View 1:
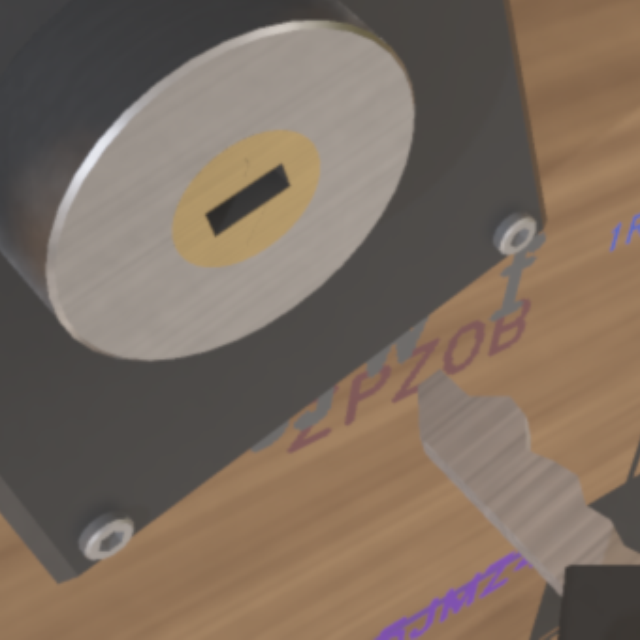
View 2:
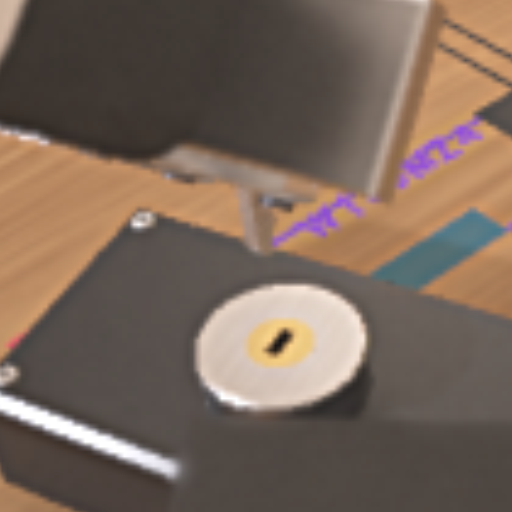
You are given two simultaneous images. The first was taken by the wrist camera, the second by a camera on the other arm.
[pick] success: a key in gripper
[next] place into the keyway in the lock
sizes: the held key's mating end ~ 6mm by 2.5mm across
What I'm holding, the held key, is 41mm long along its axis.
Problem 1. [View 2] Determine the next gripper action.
It's lined up and straight, so push it straight in.
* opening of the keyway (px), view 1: [248, 199]
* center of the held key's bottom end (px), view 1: [431, 386]
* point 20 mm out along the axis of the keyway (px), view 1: [419, 373]
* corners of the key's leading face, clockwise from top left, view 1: [417, 385], [439, 368], [445, 387], [423, 404]
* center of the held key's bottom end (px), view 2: [265, 250]
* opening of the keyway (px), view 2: [280, 342]
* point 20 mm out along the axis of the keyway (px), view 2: [265, 256]
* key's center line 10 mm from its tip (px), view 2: [257, 203]
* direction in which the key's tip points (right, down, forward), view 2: [0.05, 0.71, 0.70]
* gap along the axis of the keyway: 21.3 mm
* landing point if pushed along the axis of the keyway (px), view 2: [280, 342]
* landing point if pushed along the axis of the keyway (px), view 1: [248, 200]
